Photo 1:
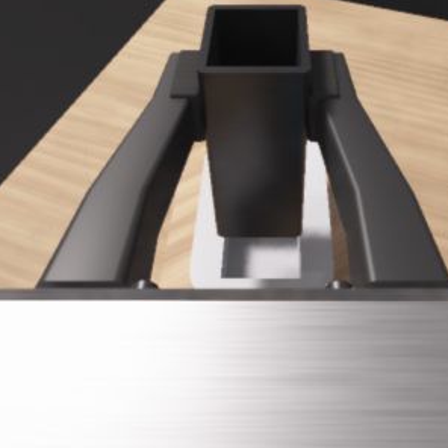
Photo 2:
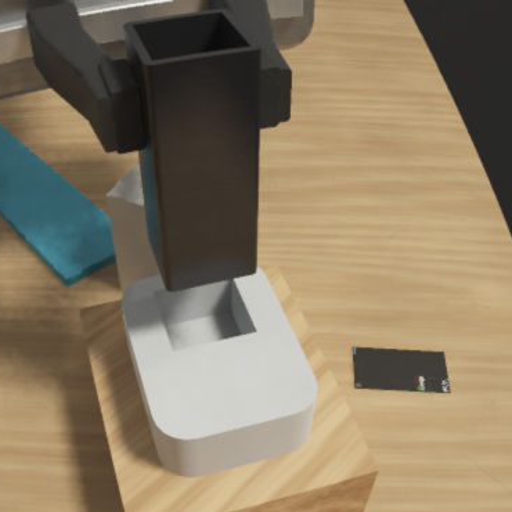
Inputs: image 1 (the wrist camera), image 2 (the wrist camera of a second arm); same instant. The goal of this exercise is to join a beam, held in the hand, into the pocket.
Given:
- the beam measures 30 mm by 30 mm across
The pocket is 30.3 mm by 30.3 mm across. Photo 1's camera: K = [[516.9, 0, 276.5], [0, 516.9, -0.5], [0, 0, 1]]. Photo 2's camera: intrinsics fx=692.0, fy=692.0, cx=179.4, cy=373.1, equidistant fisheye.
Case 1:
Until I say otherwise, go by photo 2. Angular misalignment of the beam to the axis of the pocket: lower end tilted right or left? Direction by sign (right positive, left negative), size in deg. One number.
0

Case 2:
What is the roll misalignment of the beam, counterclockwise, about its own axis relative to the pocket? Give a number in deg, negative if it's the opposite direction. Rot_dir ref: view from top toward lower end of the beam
0

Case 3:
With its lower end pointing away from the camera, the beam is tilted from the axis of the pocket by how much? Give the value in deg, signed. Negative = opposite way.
0
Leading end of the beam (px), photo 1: [260, 198]
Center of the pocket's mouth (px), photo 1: [261, 239]
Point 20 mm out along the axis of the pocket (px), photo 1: [260, 210]
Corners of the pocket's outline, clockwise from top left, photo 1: [226, 205], [298, 205], [301, 278], [220, 278]
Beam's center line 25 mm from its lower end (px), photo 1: [259, 155]
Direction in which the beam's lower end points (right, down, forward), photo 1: [0.00, 0.81, 0.58]
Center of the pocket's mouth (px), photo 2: [203, 311]
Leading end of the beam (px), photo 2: [200, 253]
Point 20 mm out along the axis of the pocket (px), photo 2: [201, 270]
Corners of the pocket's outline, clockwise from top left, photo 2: [153, 291], [231, 274], [257, 331], [172, 351]
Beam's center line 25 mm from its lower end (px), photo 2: [197, 192]
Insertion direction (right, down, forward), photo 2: [0.06, 0.62, 0.78]
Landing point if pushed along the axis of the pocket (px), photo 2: [203, 311]
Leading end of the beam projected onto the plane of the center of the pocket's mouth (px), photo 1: [261, 239]
